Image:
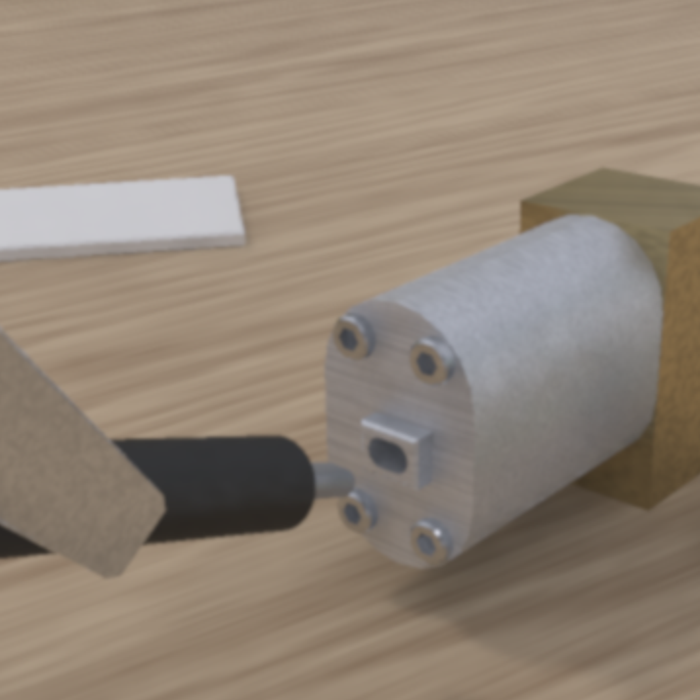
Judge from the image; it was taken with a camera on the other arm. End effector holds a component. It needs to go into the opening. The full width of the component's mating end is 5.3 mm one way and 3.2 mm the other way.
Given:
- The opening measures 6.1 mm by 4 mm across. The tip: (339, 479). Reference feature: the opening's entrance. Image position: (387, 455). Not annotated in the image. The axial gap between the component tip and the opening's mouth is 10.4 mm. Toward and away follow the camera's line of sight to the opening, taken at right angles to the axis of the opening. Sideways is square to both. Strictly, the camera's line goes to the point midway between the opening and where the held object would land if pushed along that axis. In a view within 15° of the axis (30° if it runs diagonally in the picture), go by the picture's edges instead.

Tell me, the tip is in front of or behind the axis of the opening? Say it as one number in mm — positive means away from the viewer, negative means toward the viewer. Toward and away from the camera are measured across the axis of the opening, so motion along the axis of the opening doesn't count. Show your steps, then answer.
Tip at (339, 479), opening at (387, 455)
Gap along the axis ≈ 10.4 mm
Pushed straight in, it lands at (398, 447)
Its miss has a component of 14.1 px toward the viewer
Scale that way ≈ 5.88 px/mm
Offset = 14.1 / 5.88 = 2.4 mm
Answer: -2.4
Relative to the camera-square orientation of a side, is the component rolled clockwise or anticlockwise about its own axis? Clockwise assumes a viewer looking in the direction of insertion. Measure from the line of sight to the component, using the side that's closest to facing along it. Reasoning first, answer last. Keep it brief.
Across its tip, its midline runs from (336, 491) to (341, 467)
Square to the camera, that would run from (340, 492) to (338, 466)
So it's rolled about 21° clockwise
Answer: clockwise
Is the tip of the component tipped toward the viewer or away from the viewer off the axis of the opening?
away
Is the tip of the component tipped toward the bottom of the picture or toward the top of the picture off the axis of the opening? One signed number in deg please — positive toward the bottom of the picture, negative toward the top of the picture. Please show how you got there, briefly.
Tip at (339, 479)
20 mm back along its center line: (211, 487)
If it were straight, that would be at (208, 550)
The difference has a component of 53.4 px toward the top of the picture
At about 9.87 px/mm, that's 53.4 / 9.87 = 5.4 mm
Its back end leans asin(5.4 / 20) = 16° that way, so its tip points toward the bottom of the picture
Answer: 16
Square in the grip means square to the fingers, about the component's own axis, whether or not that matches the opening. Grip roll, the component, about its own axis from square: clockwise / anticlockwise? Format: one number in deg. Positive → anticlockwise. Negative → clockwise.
1
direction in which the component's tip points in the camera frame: [0.67, 0.00, 0.74]
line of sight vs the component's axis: 40°
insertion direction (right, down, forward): [0.69, -0.33, 0.65]
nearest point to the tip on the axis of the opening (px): (328, 488)
